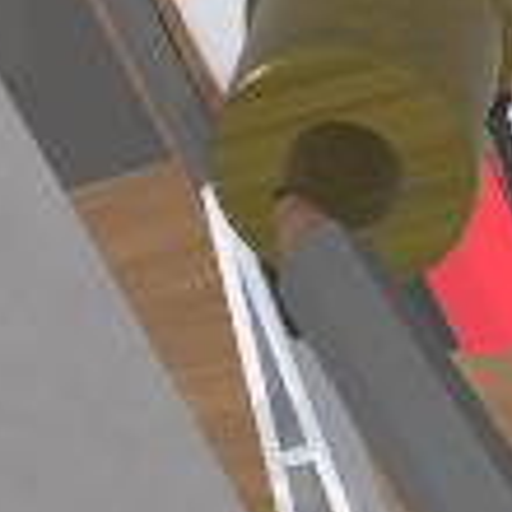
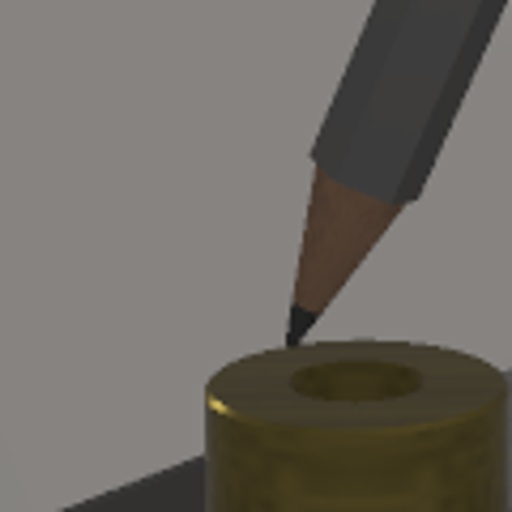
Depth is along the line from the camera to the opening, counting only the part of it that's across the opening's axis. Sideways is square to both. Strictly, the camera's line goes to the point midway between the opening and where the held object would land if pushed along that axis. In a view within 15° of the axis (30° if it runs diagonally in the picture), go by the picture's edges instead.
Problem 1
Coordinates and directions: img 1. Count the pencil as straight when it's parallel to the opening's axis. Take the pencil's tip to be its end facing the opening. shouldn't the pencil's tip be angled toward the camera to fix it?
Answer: yes

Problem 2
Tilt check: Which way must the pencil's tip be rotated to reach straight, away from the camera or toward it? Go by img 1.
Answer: The tip must be rotated 10° toward the camera.

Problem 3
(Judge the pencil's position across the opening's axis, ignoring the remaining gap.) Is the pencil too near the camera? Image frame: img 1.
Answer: No

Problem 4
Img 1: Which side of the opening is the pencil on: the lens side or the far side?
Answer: the far side

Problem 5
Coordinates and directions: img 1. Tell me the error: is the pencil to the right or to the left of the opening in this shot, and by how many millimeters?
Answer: To the left, 4.9 millimeters

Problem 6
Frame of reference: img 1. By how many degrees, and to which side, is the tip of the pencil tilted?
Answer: 22° to the left
